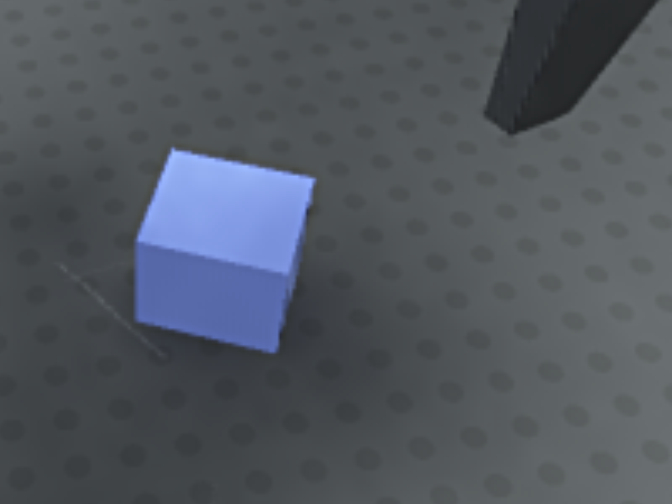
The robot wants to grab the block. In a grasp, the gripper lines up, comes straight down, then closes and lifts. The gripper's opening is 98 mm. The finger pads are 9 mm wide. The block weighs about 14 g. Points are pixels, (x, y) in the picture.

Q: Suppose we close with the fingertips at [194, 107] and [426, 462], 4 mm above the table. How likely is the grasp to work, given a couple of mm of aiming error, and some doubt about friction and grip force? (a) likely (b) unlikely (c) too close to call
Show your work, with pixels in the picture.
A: Way in: clear.
The fingers overlap it by 19 mm from their tips.
They meet a corner or a slope.
That's too steep for friction to hold.
Answer: b
